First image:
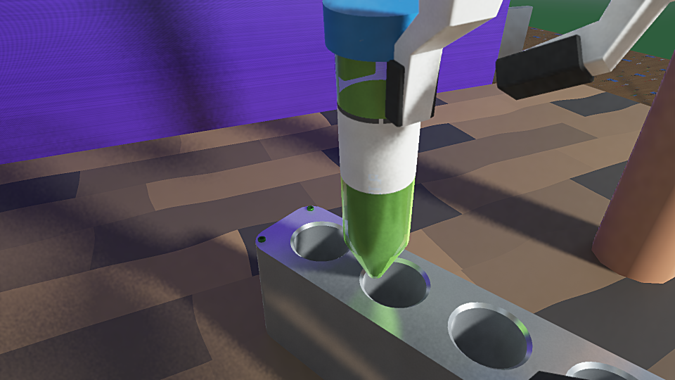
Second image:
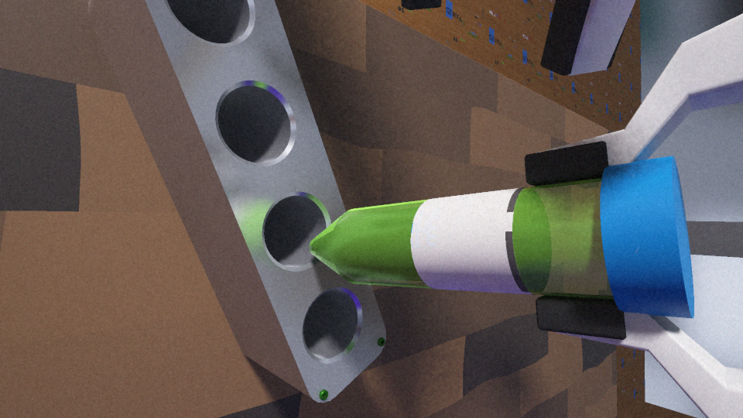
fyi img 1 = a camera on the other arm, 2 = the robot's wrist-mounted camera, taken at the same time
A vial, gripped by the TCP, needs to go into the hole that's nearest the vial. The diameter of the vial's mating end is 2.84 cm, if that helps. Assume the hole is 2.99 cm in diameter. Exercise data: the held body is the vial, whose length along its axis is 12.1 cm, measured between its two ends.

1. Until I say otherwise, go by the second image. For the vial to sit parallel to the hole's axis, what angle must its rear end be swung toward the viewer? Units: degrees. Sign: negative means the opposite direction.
5.2

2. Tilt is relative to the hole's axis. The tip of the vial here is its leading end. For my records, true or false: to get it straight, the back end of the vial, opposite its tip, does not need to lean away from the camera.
True

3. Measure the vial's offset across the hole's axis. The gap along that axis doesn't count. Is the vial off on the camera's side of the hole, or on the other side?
the other side

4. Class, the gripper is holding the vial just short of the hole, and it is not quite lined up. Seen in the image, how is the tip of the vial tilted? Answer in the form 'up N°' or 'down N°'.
down 5.4°

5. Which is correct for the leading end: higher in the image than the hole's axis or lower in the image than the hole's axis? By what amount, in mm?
lower, 6 mm

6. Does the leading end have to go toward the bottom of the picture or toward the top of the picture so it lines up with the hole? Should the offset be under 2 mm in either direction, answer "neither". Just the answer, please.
up

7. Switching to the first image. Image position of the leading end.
(375, 272)

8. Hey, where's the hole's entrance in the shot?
(394, 280)

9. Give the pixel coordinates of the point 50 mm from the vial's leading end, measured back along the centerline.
(377, 190)

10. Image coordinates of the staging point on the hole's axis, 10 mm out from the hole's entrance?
(396, 264)

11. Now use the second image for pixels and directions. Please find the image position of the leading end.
(315, 247)

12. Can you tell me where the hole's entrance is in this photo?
(299, 231)

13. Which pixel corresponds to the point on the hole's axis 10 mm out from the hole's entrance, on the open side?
(312, 232)

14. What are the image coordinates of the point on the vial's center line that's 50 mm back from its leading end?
(411, 244)

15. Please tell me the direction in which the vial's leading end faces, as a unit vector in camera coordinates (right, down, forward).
[-0.74, 0.10, 0.66]

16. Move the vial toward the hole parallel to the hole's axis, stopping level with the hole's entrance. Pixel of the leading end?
(312, 246)

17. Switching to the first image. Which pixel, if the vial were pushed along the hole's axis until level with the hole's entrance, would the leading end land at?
(374, 276)

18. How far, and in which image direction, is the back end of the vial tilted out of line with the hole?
1.9° to the left
